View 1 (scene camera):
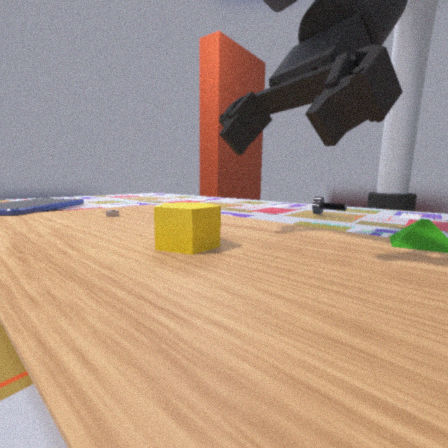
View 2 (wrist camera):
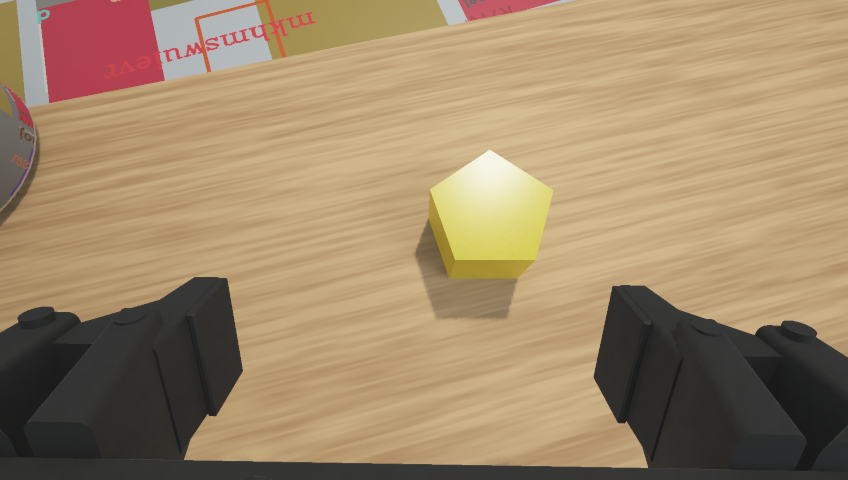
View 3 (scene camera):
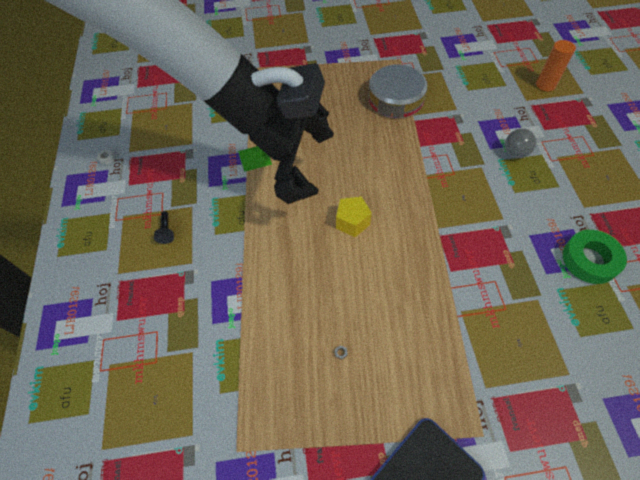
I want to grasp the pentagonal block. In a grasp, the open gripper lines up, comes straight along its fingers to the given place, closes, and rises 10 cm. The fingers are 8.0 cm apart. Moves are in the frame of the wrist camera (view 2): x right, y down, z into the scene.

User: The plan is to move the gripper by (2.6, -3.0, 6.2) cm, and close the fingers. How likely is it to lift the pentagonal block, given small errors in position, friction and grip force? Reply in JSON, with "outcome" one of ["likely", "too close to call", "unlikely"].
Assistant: {"outcome": "too close to call"}

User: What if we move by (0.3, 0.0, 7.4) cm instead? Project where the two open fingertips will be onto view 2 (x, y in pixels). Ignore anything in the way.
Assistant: (326, 288) and (530, 292)

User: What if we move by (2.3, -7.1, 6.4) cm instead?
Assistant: (376, 97) and (593, 102)

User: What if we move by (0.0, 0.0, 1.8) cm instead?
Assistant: (267, 312) and (572, 317)

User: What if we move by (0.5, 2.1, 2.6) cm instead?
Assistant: (296, 381) and (582, 386)
